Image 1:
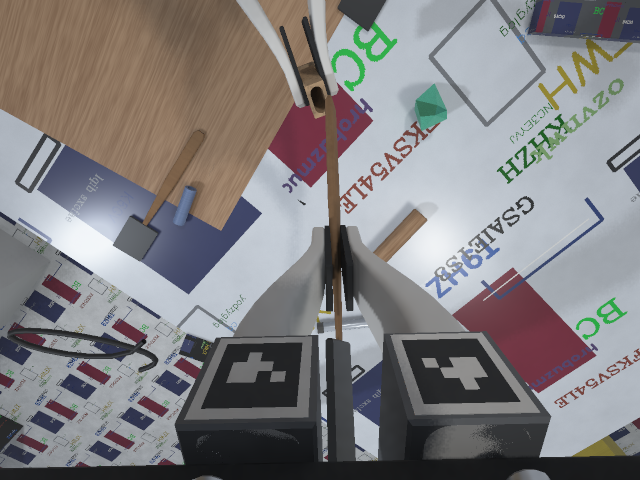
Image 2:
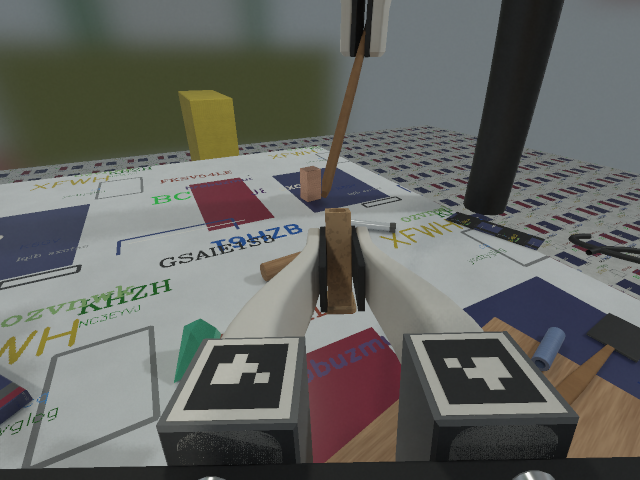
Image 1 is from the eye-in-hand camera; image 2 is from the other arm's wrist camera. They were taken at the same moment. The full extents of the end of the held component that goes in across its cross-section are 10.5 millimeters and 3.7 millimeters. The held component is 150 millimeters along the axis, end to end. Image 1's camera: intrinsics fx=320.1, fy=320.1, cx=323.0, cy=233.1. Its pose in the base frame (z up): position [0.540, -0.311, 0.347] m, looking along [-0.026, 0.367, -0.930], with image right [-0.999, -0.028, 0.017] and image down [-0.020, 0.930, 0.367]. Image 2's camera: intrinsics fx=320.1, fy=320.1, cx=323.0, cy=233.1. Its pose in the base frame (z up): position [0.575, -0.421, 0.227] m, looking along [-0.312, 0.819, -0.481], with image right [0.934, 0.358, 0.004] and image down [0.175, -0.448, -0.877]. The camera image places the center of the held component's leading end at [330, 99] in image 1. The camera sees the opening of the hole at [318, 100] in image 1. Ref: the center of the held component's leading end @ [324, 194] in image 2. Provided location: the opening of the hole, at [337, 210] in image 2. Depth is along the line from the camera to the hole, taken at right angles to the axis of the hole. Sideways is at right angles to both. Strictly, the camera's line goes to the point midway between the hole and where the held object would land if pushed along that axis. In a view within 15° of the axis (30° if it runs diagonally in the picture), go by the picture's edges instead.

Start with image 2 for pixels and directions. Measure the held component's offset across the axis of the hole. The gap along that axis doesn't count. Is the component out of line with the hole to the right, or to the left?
left

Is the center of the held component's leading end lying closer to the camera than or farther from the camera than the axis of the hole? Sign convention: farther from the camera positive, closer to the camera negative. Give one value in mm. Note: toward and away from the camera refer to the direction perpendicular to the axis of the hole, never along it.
0

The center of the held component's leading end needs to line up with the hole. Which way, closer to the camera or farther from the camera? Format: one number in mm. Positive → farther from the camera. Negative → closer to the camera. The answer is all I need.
0

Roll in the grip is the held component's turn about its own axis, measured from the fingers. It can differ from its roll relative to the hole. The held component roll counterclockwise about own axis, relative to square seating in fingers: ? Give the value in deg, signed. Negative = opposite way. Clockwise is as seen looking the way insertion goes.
14

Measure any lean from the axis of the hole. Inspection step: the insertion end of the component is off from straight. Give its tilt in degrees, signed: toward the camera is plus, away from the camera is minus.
28°

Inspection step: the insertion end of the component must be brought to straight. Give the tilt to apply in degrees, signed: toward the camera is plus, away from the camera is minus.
-28°

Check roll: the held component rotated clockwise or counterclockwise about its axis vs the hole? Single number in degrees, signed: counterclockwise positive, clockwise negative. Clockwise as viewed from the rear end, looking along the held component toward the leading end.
0
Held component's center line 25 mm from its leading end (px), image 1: [331, 142]
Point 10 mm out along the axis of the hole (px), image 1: [321, 106]
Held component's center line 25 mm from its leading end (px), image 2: [338, 139]
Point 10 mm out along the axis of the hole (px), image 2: [336, 184]
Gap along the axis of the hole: 6 mm
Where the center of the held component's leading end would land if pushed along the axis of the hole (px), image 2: [324, 210]
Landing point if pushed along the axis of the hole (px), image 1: [328, 96]
